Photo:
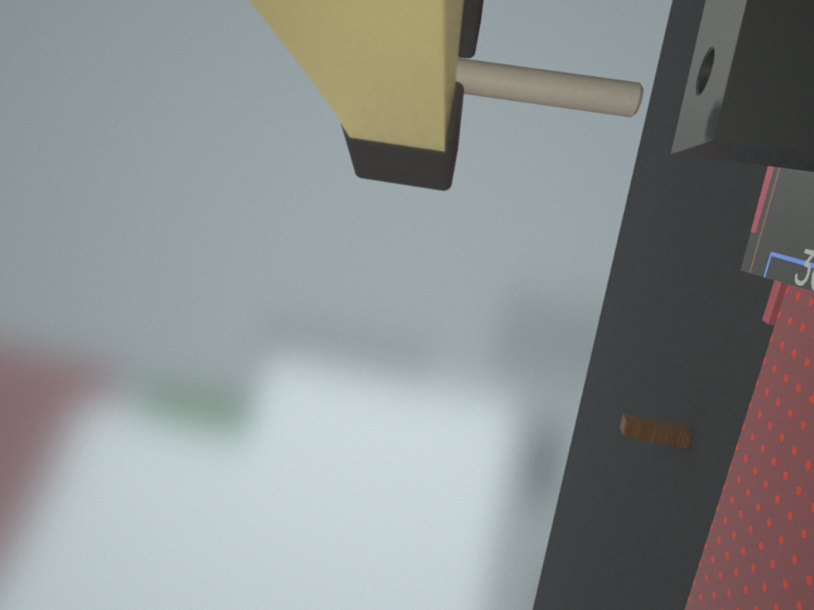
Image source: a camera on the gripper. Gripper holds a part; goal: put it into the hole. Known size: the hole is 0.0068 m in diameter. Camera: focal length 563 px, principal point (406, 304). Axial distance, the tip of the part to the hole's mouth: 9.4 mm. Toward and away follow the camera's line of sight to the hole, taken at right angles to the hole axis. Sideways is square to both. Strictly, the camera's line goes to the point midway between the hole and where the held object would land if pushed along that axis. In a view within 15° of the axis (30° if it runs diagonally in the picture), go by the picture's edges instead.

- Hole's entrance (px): (704, 71)
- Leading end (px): (638, 100)
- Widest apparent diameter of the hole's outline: 46 px
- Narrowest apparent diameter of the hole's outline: 11 px
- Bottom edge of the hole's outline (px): (698, 93)
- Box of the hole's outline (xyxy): [696, 49, 713, 93]
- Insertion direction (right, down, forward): [0.97, 0.17, -0.15]
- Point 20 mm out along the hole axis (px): (579, 58)
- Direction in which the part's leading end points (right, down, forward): [0.98, 0.17, -0.08]
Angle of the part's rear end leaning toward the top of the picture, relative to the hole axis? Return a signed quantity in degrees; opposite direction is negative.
1
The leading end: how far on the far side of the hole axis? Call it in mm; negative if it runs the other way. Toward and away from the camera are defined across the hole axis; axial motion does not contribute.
-2.4
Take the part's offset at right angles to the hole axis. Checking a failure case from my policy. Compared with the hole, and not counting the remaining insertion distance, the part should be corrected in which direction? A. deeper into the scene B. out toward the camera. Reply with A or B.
A
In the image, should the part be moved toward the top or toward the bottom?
Top
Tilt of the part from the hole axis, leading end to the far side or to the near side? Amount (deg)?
Far side, 4 deg
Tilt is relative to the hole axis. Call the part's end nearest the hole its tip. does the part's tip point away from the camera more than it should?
yes
